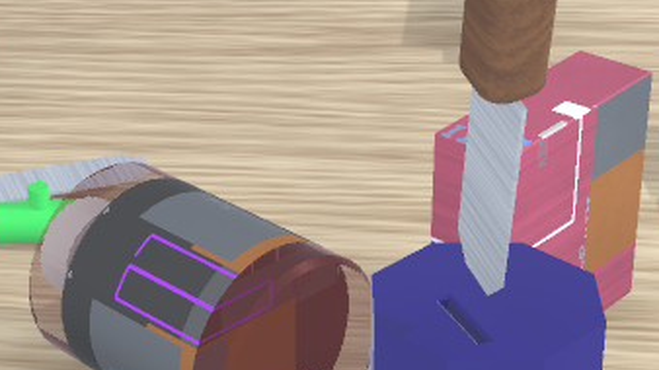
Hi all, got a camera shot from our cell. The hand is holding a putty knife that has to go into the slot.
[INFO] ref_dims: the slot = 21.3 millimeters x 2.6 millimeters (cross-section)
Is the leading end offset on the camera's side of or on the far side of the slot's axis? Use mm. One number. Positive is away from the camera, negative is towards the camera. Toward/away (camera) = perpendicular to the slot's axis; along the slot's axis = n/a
1.6
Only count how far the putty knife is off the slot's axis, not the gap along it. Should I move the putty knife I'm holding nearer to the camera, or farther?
I should move it nearer.
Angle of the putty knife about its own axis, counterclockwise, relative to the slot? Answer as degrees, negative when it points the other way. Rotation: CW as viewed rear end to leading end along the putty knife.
2
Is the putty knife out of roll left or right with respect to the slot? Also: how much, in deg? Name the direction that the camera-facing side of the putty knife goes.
2° right
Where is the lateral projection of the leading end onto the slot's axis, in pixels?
(465, 282)
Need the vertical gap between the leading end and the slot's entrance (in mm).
9.9
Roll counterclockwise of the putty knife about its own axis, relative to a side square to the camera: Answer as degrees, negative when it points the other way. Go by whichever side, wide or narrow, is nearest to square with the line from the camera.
33
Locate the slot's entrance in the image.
(463, 318)
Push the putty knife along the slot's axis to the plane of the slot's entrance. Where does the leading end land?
(475, 315)
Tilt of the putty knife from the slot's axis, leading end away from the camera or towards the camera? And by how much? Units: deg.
21° away
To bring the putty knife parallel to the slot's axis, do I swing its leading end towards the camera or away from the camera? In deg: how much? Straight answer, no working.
21° towards
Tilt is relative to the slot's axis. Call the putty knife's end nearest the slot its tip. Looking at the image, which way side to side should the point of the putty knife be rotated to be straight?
Right
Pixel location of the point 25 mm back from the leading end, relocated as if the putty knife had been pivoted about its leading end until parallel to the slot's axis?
(482, 184)
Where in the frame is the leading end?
(477, 279)
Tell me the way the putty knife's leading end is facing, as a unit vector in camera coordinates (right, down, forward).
[0.05, 0.62, 0.78]
